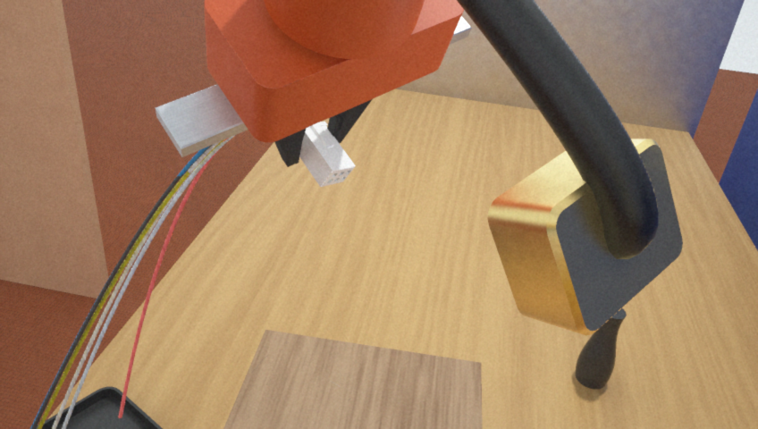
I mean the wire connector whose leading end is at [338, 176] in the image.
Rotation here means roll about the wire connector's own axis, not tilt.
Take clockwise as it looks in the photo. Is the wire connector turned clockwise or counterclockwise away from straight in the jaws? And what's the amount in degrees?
clockwise, 26°
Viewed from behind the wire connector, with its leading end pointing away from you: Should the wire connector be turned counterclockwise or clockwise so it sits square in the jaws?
clockwise
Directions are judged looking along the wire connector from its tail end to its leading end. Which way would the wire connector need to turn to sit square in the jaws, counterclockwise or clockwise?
clockwise
